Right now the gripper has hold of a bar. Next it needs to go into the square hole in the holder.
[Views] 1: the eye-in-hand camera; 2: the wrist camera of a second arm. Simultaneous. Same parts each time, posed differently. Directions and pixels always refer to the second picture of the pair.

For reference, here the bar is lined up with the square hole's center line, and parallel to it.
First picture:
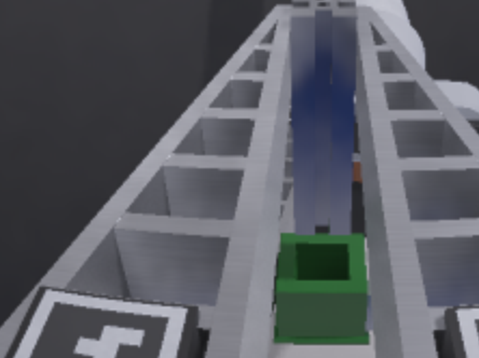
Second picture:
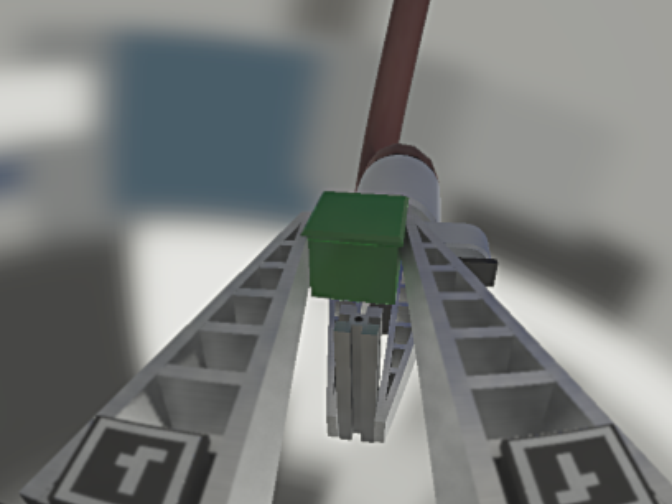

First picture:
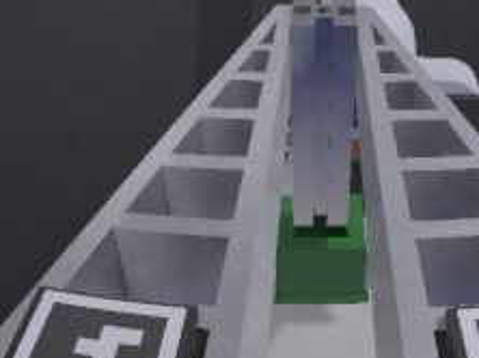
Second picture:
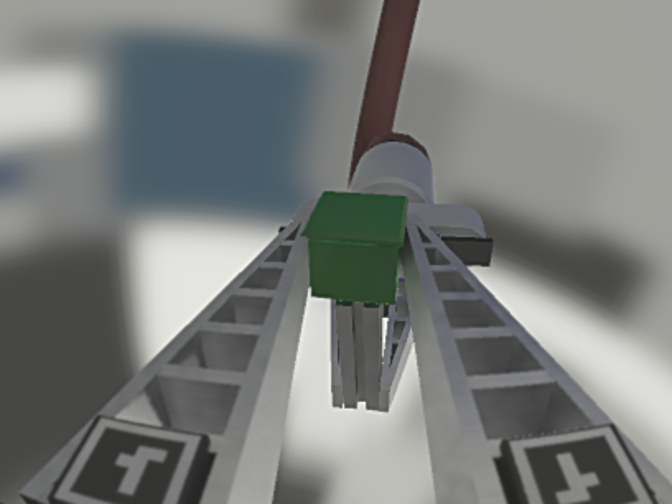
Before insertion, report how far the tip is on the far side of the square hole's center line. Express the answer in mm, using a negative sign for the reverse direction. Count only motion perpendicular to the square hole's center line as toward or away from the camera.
5
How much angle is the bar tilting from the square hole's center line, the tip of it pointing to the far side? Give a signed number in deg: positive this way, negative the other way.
-6
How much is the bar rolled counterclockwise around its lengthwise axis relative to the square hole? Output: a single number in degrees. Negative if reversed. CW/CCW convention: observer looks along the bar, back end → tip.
-1
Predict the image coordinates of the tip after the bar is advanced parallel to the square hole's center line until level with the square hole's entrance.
(360, 268)

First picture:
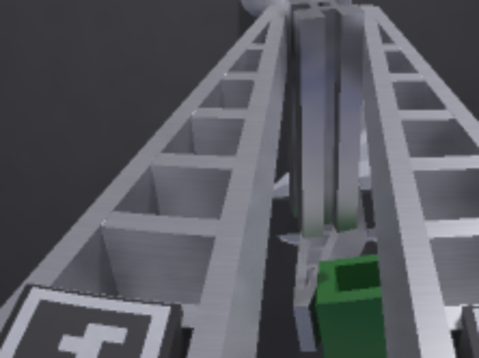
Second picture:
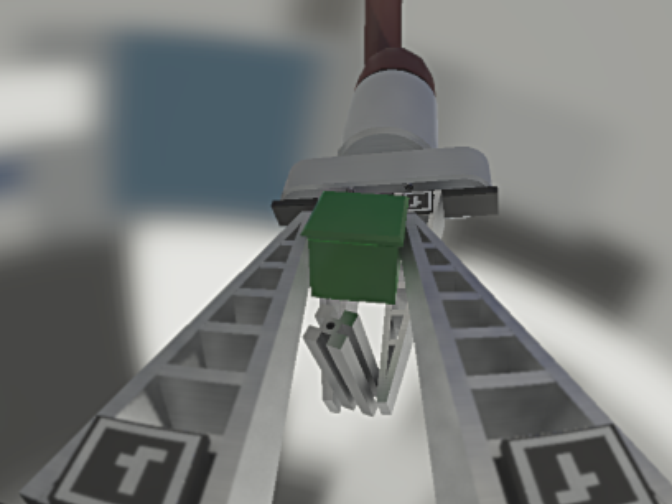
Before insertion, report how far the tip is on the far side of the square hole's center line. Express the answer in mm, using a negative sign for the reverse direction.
-3
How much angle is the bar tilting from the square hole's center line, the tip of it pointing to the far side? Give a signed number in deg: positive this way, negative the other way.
-16
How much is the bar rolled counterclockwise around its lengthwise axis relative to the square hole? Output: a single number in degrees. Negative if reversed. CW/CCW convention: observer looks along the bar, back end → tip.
17
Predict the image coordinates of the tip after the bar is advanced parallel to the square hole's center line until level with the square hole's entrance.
(328, 284)

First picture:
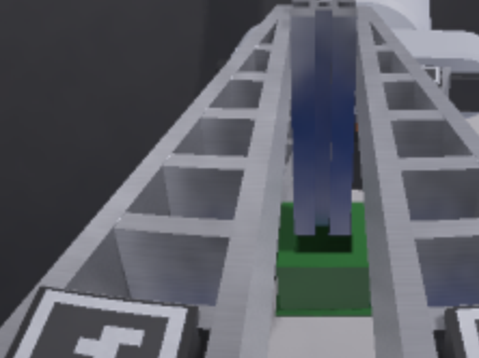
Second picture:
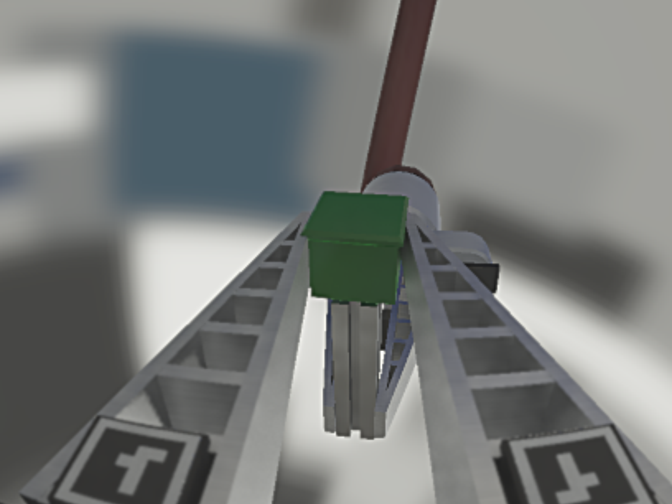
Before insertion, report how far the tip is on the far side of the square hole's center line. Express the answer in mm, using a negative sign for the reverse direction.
0
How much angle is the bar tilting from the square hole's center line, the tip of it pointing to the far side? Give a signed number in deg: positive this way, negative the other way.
6
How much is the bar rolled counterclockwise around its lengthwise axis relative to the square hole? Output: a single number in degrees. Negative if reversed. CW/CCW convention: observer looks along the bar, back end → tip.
0
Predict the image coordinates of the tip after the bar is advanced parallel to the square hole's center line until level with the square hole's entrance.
(357, 278)

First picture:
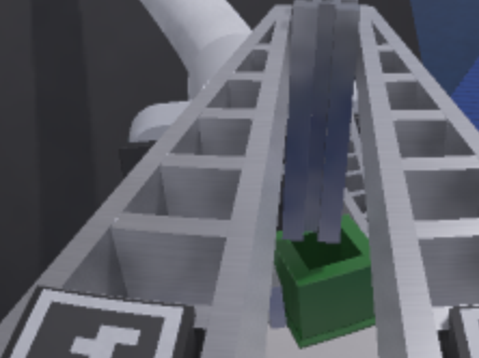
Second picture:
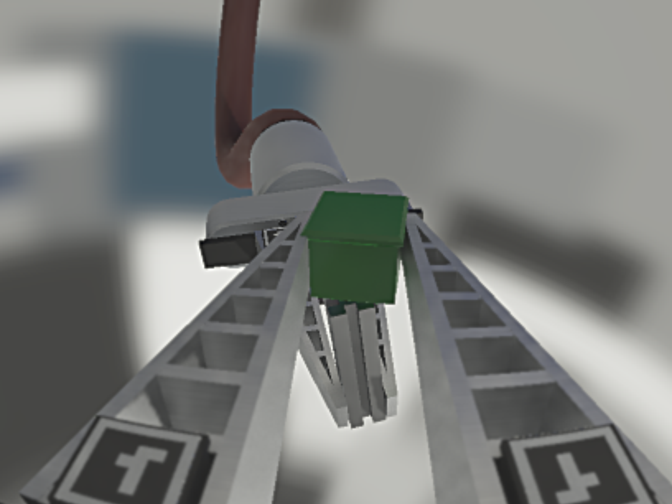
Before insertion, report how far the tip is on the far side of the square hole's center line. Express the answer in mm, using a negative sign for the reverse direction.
1
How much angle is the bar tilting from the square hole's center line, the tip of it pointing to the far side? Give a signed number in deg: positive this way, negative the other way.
-2
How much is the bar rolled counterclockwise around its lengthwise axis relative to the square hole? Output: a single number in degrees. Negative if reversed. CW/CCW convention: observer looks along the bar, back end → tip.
-23
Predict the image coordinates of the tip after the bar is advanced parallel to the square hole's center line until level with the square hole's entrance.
(347, 276)
